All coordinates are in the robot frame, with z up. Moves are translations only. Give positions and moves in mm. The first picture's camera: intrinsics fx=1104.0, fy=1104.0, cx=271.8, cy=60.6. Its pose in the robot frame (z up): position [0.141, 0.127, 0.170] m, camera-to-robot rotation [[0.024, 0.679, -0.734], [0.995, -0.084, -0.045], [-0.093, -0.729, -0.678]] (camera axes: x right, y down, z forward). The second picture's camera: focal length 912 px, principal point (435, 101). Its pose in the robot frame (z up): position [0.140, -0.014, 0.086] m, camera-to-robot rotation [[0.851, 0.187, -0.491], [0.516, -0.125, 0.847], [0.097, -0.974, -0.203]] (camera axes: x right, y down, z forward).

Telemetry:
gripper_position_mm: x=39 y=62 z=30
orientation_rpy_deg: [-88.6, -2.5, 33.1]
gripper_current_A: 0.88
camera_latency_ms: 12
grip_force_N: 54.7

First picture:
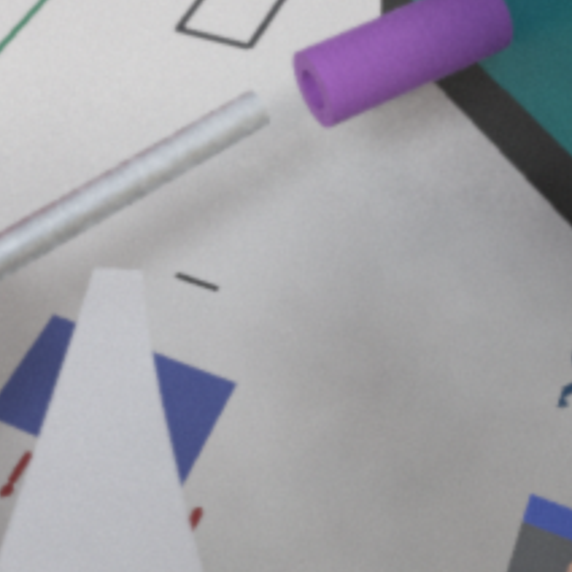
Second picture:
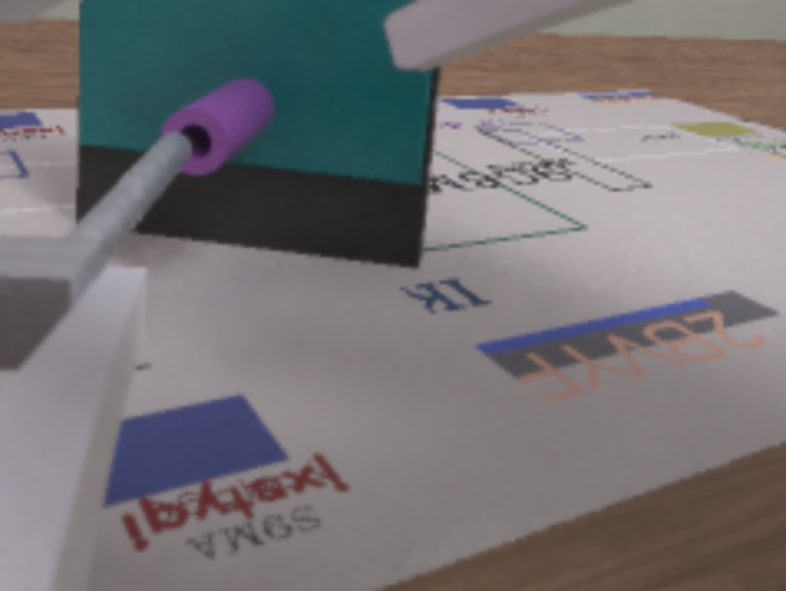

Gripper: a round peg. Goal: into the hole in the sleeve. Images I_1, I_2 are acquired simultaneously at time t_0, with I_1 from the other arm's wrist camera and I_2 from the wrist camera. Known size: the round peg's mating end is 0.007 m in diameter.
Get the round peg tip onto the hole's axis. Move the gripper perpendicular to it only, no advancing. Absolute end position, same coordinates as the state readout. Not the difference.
x=39 y=62 z=29

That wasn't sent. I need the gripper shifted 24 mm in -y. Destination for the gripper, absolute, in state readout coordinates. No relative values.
x=39 y=38 z=30
